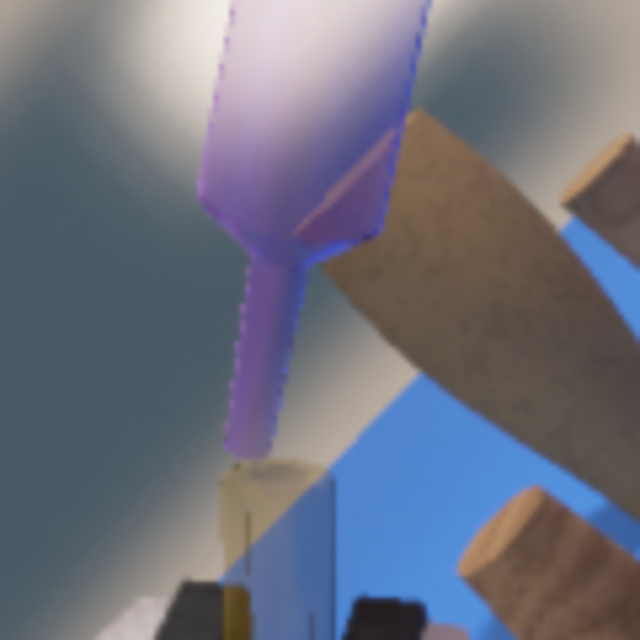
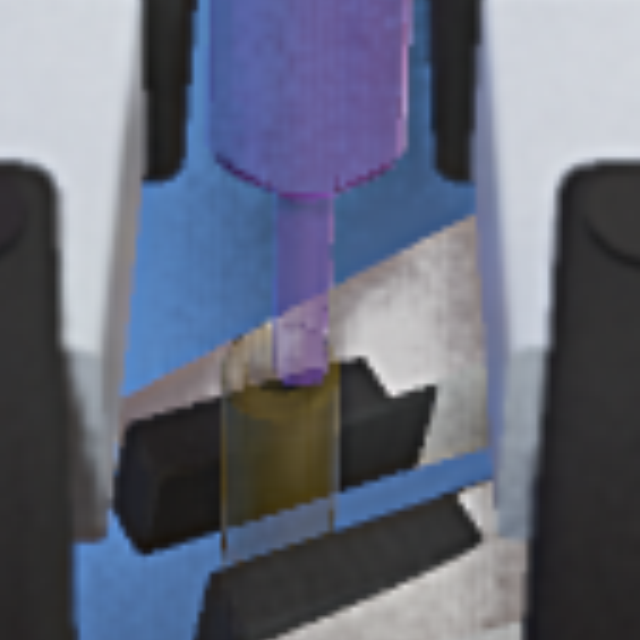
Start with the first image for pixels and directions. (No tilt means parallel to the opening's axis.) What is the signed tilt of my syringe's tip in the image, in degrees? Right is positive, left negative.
-8.9°
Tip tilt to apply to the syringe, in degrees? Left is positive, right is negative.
-8.9°
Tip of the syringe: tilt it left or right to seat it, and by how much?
Right by 8.9°
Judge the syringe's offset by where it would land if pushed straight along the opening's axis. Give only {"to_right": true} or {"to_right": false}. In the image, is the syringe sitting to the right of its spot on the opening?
{"to_right": false}
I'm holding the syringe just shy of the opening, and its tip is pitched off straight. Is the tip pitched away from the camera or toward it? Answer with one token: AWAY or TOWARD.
AWAY
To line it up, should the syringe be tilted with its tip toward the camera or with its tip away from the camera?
Tilt it 8.6° with its tip toward the camera.
